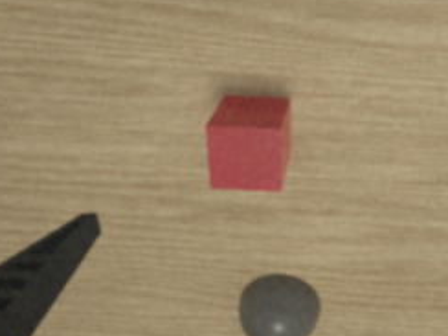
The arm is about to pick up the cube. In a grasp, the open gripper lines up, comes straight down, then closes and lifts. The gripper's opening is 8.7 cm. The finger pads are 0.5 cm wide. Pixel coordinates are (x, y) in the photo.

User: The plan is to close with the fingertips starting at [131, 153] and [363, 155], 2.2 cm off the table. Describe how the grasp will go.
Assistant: It's held firmly, and lifts cleanly.
